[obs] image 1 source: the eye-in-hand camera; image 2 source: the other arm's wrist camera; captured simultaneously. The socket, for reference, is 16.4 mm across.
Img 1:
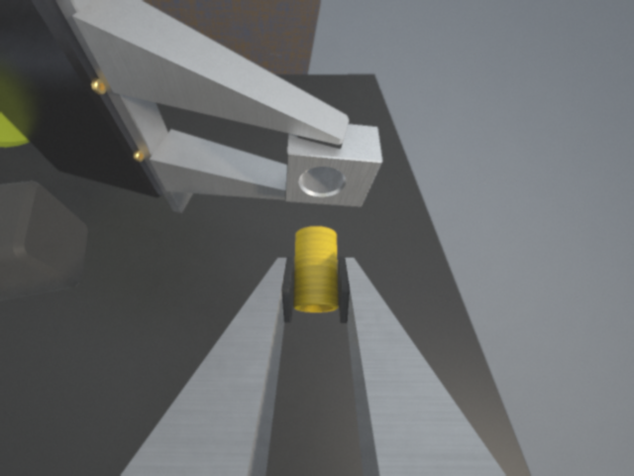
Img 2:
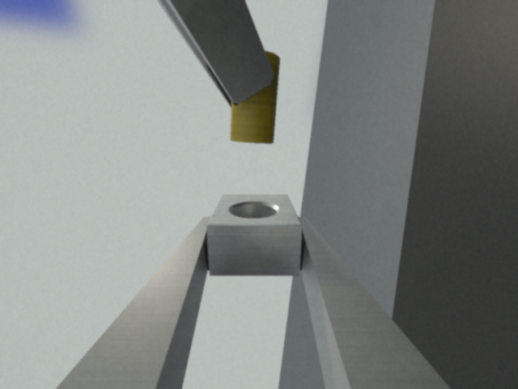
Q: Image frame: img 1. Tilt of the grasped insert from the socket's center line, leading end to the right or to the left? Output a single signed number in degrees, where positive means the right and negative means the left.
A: -0.1
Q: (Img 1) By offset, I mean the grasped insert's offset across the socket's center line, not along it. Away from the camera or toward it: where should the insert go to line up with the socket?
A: Away from it
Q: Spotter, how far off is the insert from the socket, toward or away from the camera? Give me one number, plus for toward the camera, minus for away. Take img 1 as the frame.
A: +1 mm
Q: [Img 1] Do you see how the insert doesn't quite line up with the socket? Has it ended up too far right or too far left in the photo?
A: It's ended up too far left.
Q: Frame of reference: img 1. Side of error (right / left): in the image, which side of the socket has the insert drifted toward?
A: Left
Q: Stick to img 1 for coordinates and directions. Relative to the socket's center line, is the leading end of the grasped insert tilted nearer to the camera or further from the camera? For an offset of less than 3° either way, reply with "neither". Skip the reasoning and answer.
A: Nearer
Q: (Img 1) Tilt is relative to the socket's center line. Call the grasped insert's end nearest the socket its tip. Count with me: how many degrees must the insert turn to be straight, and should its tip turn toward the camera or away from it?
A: 3.6 degrees, away from the camera.
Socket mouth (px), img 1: x=322, y=182
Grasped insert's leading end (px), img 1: x=315, y=235
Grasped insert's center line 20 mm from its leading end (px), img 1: x=315, y=292
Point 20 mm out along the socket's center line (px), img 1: x=322, y=227
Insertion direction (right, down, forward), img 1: [0.01, -0.87, 0.49]
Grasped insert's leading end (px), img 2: x=251, y=141
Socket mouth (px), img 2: x=253, y=208
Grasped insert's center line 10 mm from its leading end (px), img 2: x=253, y=109
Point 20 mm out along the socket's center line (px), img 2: x=253, y=152
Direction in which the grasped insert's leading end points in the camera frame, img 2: [-0.06, 0.97, 0.24]
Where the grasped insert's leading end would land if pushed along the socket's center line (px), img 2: x=252, y=211
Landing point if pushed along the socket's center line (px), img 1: x=316, y=181
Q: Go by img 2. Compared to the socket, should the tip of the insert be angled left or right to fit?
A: Right.
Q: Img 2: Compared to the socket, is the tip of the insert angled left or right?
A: Left.
